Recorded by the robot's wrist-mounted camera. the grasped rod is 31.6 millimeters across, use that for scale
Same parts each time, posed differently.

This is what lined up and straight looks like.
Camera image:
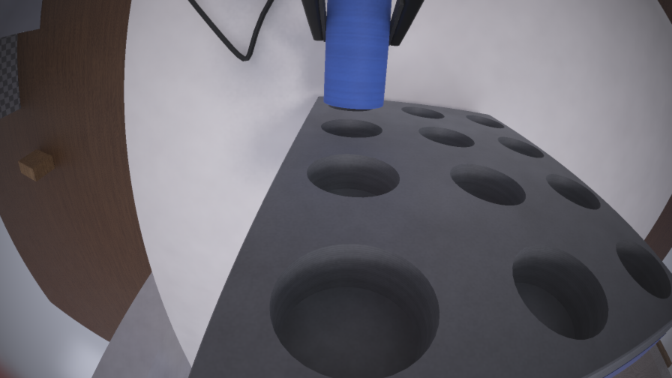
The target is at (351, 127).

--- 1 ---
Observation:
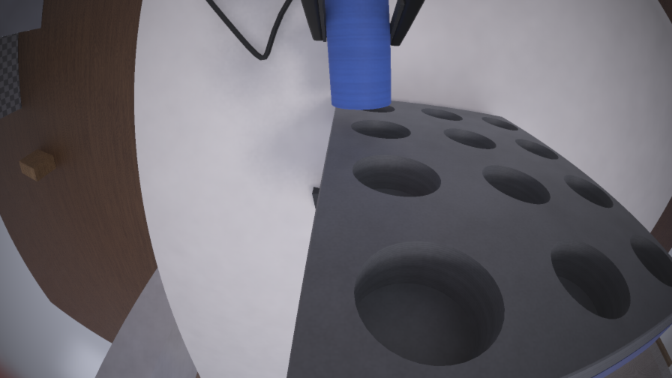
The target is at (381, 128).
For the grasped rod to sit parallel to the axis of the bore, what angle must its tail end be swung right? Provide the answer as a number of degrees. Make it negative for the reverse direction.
5.7

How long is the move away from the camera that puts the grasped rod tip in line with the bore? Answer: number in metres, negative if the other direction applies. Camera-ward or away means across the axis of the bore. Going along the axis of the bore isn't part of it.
0.0026
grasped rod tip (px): (361, 102)
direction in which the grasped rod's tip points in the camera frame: [0.06, 0.85, 0.52]
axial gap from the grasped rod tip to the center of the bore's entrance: 0.0142 m

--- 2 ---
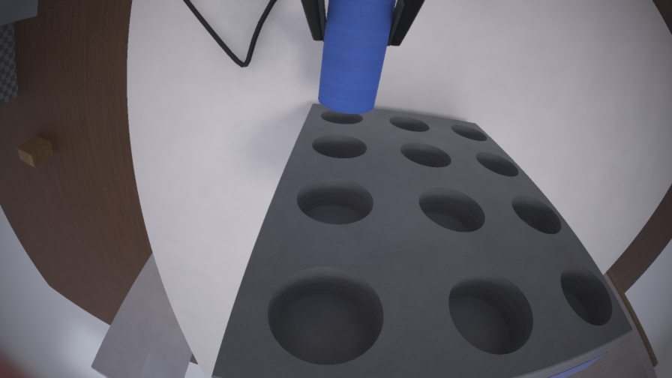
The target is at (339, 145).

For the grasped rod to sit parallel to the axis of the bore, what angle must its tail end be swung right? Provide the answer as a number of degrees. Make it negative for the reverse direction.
-3.6

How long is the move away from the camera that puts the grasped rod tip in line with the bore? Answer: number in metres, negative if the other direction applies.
0.0021
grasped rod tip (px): (346, 100)
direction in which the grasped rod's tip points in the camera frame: [-0.12, 0.71, 0.69]
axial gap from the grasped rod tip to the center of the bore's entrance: 0.0292 m

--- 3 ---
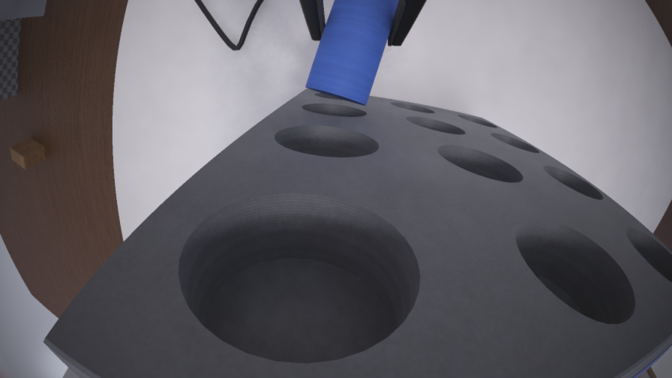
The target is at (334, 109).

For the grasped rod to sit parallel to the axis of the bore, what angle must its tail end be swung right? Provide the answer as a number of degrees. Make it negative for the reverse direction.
-10.9
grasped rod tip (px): (335, 96)
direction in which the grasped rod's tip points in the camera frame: [-0.30, 0.91, 0.28]
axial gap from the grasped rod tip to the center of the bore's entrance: 0.0074 m

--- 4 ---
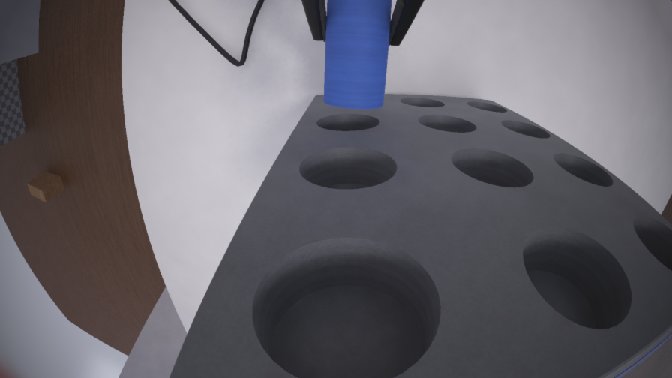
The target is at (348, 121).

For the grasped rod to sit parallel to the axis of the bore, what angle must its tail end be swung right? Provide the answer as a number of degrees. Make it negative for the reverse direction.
-4.7

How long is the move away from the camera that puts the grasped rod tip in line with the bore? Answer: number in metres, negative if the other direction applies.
-0.0027
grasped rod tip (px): (353, 102)
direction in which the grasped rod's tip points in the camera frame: [-0.04, 0.86, 0.51]
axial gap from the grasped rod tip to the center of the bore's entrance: 0.0100 m

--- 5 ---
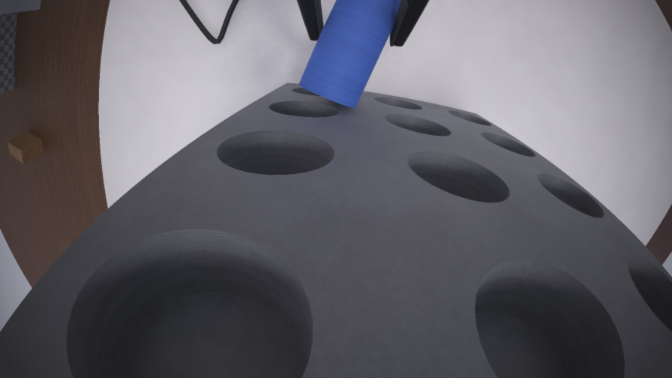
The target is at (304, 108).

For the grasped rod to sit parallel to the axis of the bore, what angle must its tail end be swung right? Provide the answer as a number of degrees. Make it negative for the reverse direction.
-16.9

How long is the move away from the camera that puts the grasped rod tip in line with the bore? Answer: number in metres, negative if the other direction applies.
-0.0126
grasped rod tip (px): (327, 95)
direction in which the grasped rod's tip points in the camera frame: [-0.39, 0.83, 0.38]
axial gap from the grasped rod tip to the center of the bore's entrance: 0.0048 m

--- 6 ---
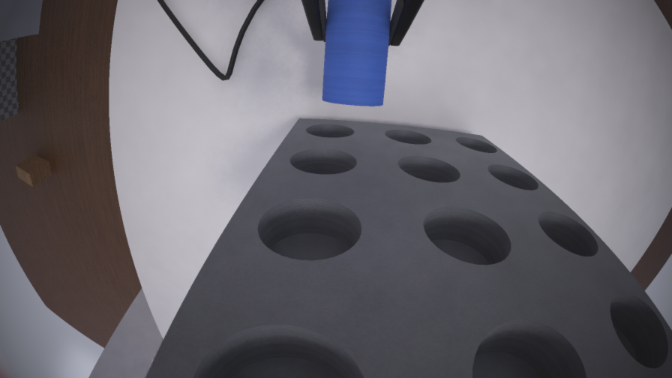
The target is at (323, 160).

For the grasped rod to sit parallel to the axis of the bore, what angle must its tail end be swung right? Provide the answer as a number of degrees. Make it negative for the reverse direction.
-0.6

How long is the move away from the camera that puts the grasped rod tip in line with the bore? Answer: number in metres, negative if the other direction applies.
-0.0145
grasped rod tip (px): (352, 101)
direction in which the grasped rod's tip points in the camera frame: [-0.06, 0.90, 0.43]
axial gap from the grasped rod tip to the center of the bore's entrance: 0.0279 m

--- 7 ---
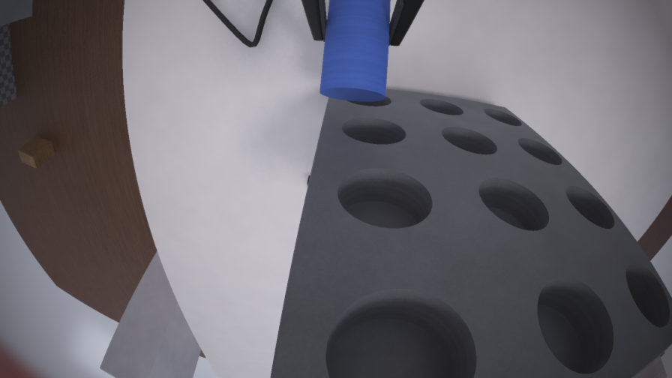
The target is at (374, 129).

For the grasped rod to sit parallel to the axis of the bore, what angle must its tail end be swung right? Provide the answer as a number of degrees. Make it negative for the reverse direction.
0.3

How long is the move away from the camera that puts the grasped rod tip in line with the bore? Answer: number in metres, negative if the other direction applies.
0.0036
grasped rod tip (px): (352, 95)
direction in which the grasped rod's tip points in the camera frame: [-0.09, 0.98, 0.15]
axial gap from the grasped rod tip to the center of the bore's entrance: 0.0186 m
